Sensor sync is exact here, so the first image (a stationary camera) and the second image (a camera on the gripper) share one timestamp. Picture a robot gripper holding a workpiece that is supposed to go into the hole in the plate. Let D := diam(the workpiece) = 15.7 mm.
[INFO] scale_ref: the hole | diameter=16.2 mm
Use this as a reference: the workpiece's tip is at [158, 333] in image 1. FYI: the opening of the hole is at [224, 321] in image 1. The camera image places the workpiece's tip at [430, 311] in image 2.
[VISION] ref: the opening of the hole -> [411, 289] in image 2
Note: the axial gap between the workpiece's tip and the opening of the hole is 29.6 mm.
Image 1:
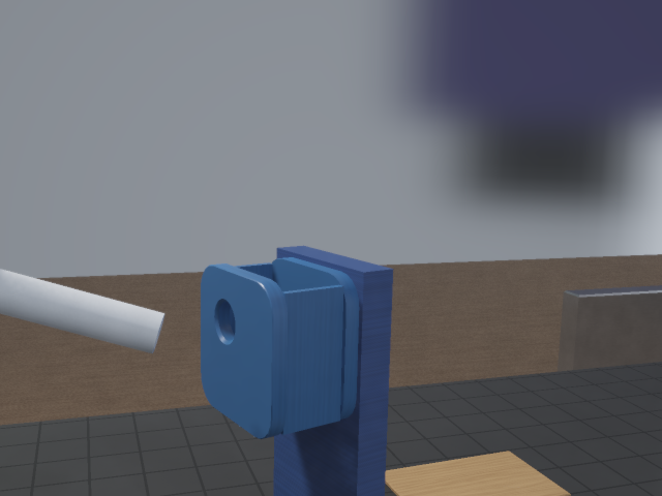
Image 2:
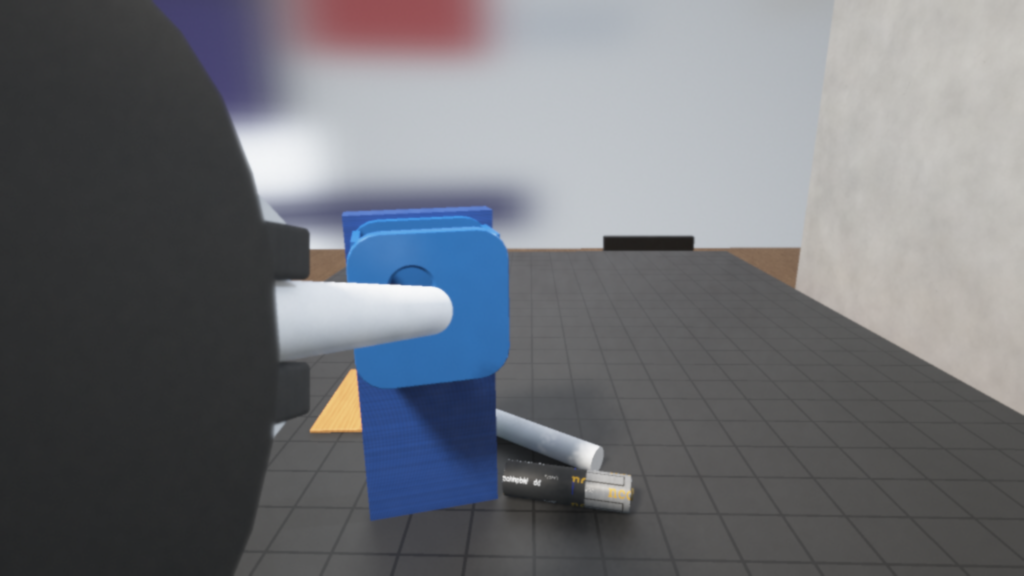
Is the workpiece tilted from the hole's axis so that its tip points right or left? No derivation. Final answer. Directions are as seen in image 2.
Right

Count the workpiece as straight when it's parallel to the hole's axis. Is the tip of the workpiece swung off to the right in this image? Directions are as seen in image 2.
Yes.

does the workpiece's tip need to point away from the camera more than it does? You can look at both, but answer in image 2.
no

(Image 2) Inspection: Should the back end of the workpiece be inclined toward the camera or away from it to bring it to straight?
The back end should be inclined 24° away from the camera.
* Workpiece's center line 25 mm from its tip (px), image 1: [92, 316]
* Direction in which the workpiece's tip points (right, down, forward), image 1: [0.95, 0.28, 0.14]
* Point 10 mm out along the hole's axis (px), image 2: [413, 296]
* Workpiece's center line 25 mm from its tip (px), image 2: [394, 313]
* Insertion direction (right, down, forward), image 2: [-0.24, -0.25, 0.94]
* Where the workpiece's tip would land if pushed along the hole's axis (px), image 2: [422, 287]
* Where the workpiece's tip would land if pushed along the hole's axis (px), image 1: [229, 323]

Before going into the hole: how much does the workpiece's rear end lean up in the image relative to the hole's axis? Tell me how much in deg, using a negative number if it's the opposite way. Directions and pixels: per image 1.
+24
